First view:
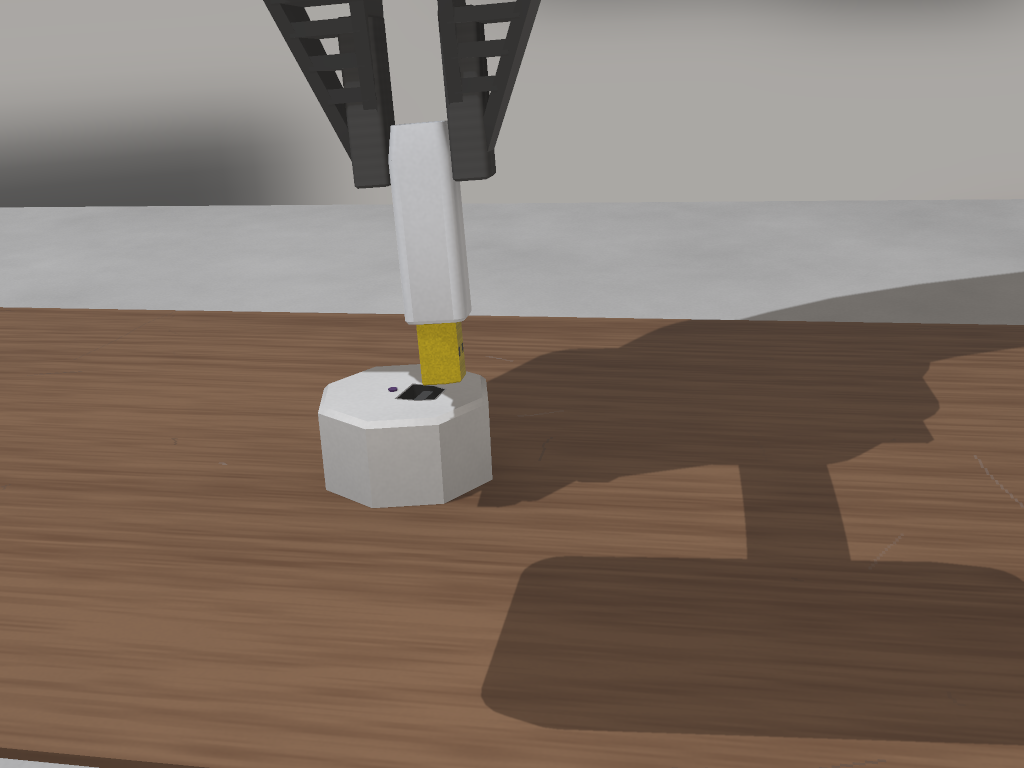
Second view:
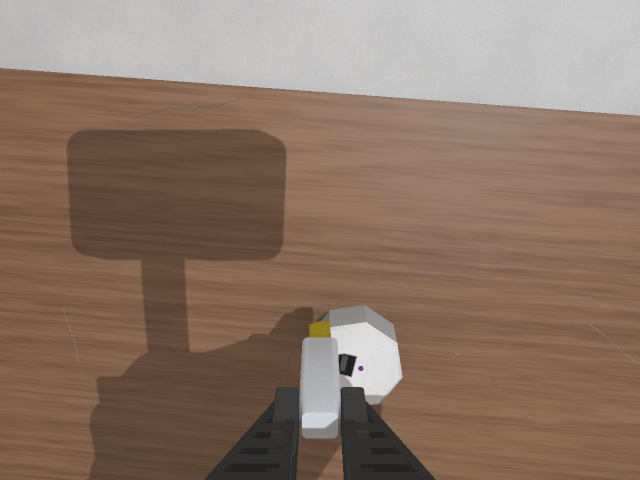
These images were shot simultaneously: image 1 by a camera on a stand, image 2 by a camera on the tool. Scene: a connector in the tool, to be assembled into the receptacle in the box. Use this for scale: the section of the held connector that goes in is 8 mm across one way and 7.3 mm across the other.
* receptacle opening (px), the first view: (422, 392)
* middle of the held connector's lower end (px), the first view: (445, 379)
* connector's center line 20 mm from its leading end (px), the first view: (435, 276)
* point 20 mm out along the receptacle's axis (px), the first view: (415, 301)
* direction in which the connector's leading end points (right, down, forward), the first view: [0.08, 0.97, 0.25]
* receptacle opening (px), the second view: (343, 364)
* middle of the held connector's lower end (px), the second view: (319, 331)
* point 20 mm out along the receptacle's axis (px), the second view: (343, 392)
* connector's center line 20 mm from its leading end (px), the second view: (319, 363)
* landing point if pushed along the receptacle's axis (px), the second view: (321, 320)
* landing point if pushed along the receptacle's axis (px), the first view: (448, 426)
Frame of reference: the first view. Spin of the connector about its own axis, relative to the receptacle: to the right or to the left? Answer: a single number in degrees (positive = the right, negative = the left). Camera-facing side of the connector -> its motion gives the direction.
12
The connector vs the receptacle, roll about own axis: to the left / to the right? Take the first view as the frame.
right
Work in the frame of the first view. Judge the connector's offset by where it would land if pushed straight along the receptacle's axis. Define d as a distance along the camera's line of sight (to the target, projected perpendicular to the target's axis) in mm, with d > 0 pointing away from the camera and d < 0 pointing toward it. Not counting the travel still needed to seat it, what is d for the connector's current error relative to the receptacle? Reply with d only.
-19.5
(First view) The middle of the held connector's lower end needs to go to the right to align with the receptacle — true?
no
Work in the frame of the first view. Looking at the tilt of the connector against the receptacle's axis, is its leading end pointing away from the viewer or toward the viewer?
toward
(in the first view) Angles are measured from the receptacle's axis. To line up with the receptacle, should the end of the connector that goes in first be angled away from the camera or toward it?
away
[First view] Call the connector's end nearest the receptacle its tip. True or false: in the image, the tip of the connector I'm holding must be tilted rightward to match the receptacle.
False
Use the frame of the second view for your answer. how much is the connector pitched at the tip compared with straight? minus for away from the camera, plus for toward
+6°
